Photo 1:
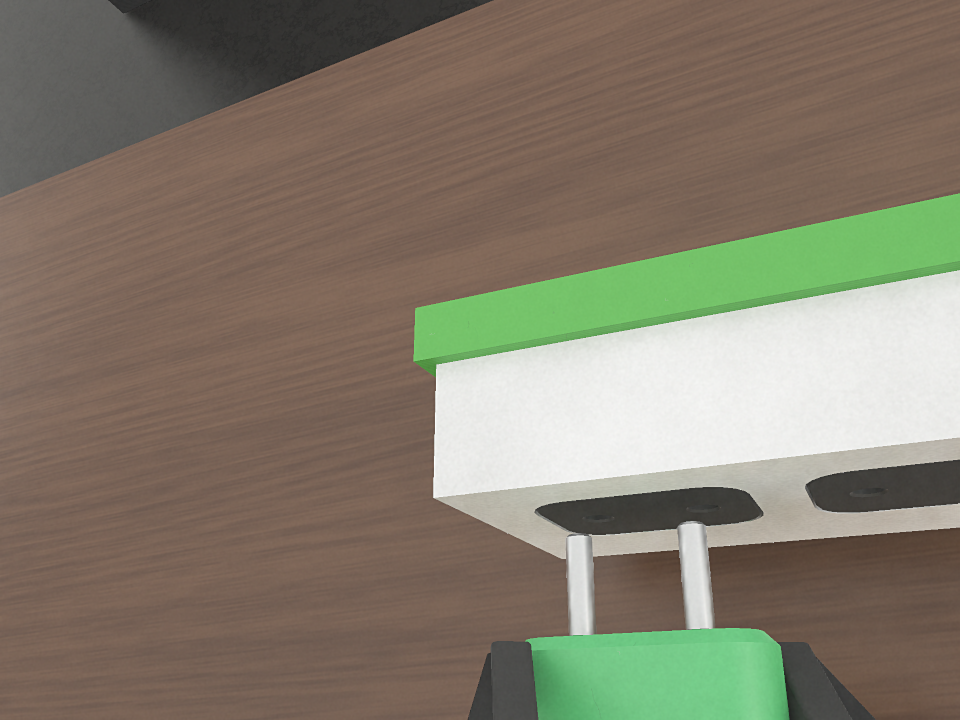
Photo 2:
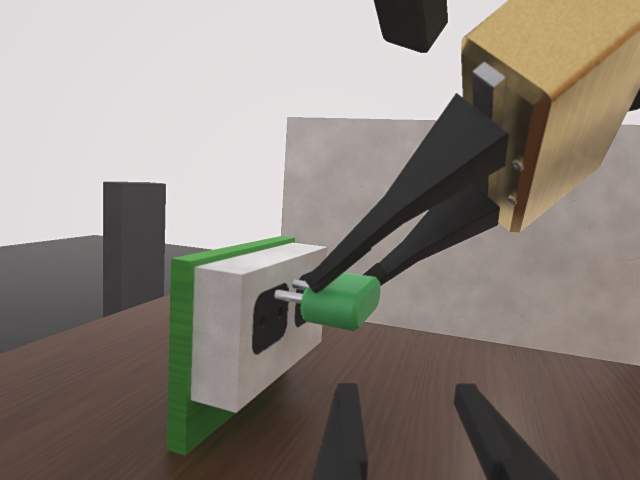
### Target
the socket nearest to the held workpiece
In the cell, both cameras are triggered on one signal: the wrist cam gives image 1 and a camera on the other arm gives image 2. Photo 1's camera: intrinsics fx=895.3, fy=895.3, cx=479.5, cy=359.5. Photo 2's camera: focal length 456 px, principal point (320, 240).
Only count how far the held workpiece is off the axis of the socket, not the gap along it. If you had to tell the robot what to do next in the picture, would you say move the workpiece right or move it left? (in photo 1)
I'd say move it right.
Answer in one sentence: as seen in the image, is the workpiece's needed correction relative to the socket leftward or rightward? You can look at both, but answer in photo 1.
Its needed correction is rightward.
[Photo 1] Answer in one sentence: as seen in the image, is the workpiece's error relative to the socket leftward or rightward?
Its error is leftward.
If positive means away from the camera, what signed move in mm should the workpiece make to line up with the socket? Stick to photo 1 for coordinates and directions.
+15 mm
